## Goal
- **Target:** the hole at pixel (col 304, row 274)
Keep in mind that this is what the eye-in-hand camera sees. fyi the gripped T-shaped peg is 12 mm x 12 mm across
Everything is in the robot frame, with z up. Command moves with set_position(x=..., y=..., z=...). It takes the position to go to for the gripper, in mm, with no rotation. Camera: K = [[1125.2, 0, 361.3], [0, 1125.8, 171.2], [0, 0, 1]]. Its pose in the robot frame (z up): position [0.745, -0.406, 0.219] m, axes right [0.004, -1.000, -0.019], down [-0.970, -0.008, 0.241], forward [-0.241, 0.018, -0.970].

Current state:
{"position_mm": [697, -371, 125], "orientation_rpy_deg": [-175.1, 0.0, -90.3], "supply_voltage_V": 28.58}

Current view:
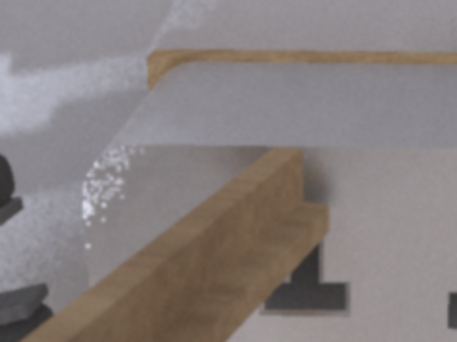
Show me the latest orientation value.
[-175.1, 0.0, -90.3]
